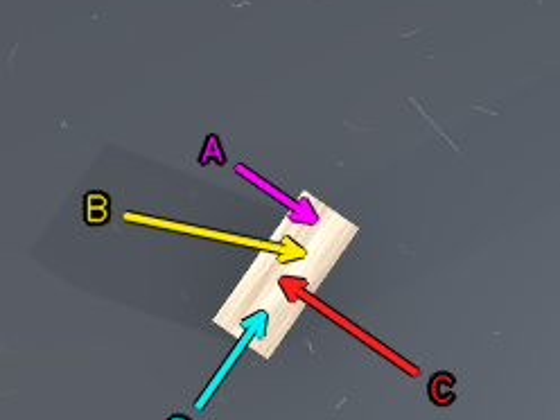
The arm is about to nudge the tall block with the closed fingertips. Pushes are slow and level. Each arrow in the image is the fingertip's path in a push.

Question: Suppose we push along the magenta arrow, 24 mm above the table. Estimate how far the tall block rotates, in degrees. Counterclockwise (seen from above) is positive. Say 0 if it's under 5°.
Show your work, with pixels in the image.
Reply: The push goes from (238, 167) to (312, 219).
In the image, it goes mostly right.
The center of mass is at (284, 280).
The push's line passes above the center of mass.
Pushing right, above the center of mass, turns it clockwise.
Answer: -15
